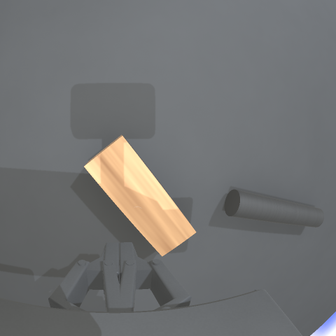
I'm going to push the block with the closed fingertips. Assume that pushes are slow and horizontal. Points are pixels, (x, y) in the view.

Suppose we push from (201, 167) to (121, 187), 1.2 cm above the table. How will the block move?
It slides, and turns counterclockwise by about 40° (seen from above).
